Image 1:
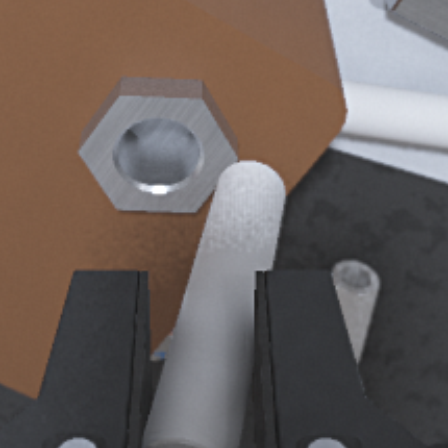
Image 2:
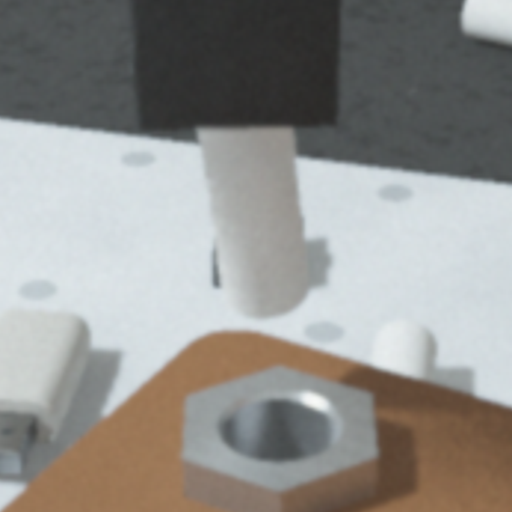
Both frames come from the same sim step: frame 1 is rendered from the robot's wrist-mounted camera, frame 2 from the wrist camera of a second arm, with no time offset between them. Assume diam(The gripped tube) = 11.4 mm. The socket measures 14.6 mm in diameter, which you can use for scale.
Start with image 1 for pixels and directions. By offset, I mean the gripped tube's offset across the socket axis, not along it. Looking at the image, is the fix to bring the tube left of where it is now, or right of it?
The fix is to bring it left.
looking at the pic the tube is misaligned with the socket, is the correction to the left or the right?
to the left
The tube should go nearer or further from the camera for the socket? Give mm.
Further, 0.6 mm.
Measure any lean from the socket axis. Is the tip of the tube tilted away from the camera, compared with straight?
Yes
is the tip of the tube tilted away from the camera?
yes
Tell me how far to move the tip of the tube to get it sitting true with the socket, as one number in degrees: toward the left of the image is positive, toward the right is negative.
10°
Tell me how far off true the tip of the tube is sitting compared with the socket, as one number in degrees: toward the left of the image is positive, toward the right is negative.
-10°
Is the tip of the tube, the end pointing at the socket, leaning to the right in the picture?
Yes
